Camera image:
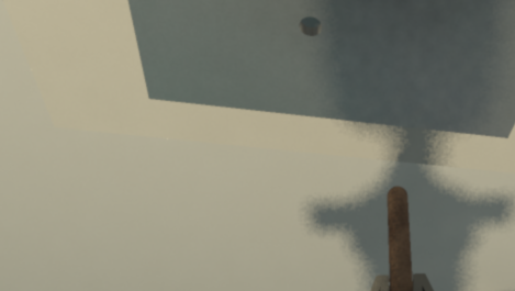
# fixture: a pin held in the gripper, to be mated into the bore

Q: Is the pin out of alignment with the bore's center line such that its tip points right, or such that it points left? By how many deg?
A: 0°
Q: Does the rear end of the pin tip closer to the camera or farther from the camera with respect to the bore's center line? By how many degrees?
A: 0°
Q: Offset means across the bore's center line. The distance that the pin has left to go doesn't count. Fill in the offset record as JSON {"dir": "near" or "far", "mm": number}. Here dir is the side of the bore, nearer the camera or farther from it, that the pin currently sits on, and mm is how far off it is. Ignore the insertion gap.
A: {"dir": "far", "mm": 20.4}
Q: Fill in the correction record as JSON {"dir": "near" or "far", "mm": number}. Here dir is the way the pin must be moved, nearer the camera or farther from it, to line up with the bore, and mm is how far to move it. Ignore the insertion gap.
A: {"dir": "near", "mm": 20.4}
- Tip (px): [397, 188]
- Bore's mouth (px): [310, 26]
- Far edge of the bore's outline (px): [311, 36]
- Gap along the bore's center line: 0.0314 m
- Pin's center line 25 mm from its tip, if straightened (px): [401, 282]
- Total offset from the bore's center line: 0.0290 m
